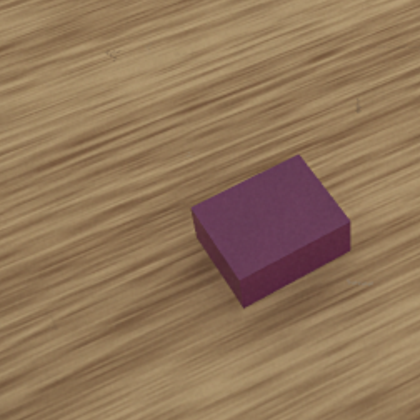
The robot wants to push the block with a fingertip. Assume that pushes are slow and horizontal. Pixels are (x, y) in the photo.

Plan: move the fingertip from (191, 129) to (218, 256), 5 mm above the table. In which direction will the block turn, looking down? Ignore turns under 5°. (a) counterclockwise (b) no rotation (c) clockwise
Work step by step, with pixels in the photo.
In the photo, it goes mostly down.
The center of mass is at (271, 229). Projected to the push's height, it's at (272, 235).
The push's line passes left of the center of mass.
Pushing down, left of the center of mass, turns it counterclockwise.
Answer: a
